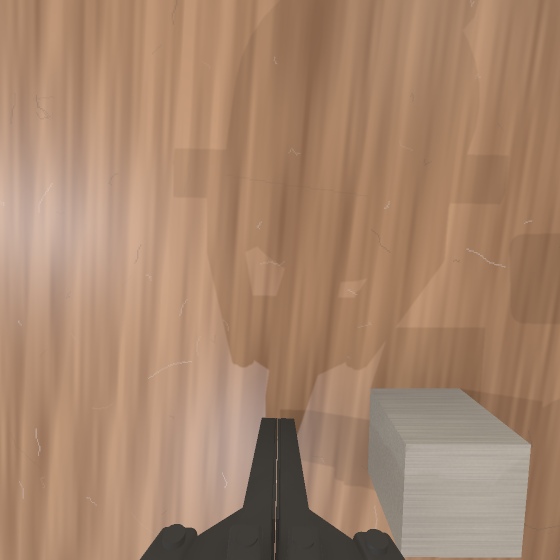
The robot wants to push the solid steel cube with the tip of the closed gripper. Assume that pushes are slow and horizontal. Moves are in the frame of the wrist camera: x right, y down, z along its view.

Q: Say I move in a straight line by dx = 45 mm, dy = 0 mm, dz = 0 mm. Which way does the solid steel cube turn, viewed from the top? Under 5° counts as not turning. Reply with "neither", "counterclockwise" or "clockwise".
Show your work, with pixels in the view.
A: The push goes from (277, 442) to (398, 444).
In the view, it goes mostly right.
The center of mass is at (434, 460). Projected to the push's height, it's at (422, 443).
The push's line passes through the center of mass.
Pushing right, through the center of mass, slides it with almost no turn.
Answer: neither

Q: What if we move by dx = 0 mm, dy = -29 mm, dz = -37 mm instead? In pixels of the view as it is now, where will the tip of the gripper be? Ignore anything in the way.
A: (276, 406)

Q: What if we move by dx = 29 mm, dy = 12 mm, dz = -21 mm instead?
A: (371, 515)

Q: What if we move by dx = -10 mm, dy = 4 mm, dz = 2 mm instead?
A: (251, 449)

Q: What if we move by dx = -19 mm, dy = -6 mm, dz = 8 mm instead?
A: (229, 418)
